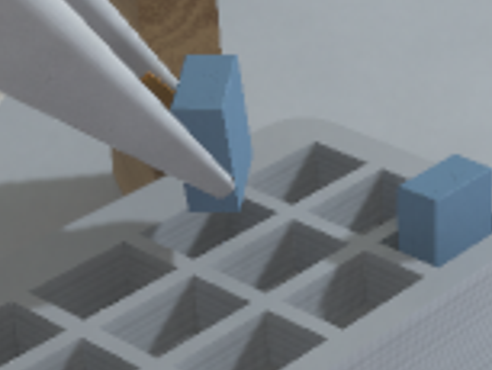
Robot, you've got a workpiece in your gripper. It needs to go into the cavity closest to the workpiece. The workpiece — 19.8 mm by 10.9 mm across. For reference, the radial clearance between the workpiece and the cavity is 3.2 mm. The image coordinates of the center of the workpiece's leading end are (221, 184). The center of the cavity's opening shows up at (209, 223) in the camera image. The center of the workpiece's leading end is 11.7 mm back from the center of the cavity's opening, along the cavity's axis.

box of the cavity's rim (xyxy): [138, 188, 279, 259]
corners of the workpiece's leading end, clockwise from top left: (205, 156), (251, 157), (238, 212), (191, 212)
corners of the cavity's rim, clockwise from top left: (138, 233), (224, 188), (279, 212), (193, 259)
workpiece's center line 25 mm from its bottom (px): (205, 91)
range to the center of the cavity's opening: 39.8 cm
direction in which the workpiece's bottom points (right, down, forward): [0.00, 0.73, 0.68]
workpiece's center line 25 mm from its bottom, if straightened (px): (213, 80)
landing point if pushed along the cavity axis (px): (225, 230)
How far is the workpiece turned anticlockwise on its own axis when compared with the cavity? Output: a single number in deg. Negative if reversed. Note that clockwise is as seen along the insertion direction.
36
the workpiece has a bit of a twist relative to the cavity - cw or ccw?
ccw
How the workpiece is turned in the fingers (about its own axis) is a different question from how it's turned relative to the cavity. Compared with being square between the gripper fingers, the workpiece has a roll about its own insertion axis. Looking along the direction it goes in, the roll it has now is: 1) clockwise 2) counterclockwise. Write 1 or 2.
1
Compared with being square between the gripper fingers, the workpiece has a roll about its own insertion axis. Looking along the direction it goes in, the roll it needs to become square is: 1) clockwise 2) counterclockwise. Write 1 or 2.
2
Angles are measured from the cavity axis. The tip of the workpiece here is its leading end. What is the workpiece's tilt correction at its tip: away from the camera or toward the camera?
The tip needs 10° toward the camera.
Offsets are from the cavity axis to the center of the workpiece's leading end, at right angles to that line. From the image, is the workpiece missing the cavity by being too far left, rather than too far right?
No
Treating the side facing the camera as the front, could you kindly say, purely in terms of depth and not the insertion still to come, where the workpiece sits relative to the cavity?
In front of it
